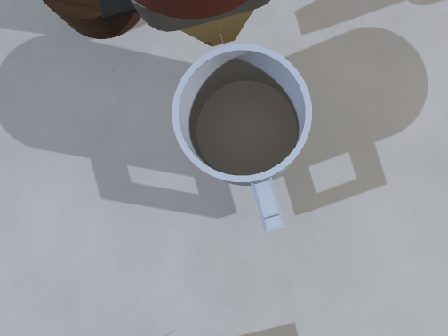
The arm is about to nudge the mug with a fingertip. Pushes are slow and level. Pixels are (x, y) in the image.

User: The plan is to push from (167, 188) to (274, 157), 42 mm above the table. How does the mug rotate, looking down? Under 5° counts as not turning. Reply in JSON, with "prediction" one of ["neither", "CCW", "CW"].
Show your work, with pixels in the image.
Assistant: In the image, it goes mostly right.
The center of mass is at (247, 133).
The push's line passes below the center of mass.
Pushing right, below the center of mass, turns it counterclockwise.
Answer: {"prediction": "CCW"}
